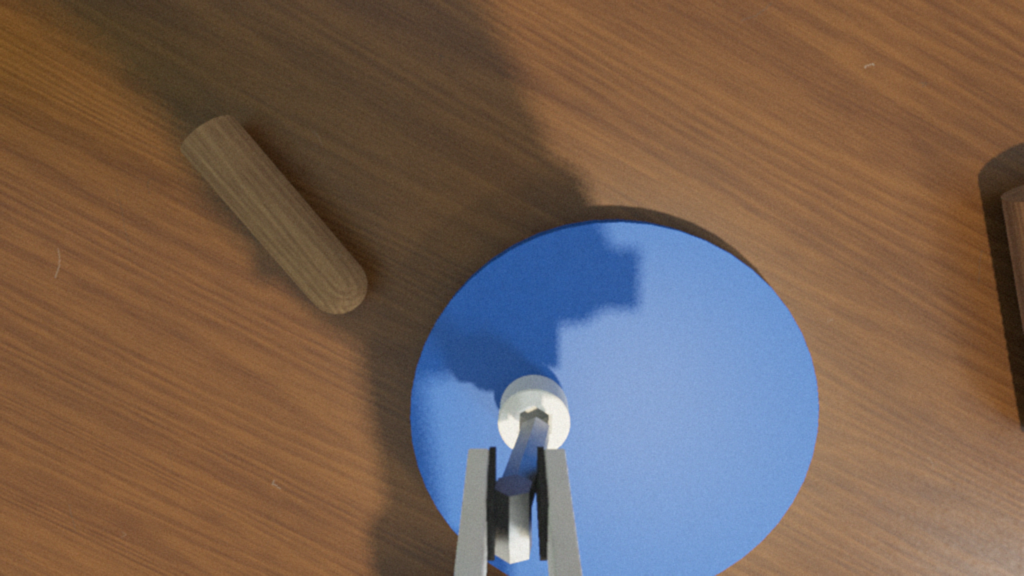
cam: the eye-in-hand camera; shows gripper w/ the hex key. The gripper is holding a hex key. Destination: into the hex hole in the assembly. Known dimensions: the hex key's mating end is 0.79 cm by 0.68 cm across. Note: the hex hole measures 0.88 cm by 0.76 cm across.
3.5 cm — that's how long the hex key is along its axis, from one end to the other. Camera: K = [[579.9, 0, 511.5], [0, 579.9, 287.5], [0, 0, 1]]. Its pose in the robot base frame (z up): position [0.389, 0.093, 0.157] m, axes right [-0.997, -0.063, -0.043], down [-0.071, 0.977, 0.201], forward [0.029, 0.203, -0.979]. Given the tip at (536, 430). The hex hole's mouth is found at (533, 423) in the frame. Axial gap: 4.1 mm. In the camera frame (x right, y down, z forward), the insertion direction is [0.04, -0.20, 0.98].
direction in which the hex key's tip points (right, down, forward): [0.19, -0.23, 0.96]
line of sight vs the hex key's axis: 28°
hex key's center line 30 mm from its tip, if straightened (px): (535, 497)
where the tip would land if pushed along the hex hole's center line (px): (536, 423)
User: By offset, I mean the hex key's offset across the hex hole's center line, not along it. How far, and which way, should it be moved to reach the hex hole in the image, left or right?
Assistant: 0.6 mm left
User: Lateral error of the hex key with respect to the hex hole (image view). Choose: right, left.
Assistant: Right
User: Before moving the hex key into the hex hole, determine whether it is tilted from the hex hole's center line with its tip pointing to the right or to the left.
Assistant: right
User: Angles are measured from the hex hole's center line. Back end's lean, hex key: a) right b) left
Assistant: b
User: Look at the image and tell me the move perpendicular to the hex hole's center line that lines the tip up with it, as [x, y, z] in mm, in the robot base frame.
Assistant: [0.6, 0.1, 0.0]
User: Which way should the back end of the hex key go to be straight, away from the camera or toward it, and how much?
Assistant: Toward the camera, 2 degrees.
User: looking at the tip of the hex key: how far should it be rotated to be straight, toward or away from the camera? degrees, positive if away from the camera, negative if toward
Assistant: +2°
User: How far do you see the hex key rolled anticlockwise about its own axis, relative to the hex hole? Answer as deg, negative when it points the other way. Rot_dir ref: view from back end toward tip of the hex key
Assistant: +1
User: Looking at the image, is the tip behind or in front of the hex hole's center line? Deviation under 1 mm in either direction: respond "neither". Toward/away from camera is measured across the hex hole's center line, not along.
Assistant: neither
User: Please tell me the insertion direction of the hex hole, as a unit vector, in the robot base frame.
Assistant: [0.00, 0.00, -1.00]
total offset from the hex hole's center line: 0.6 mm
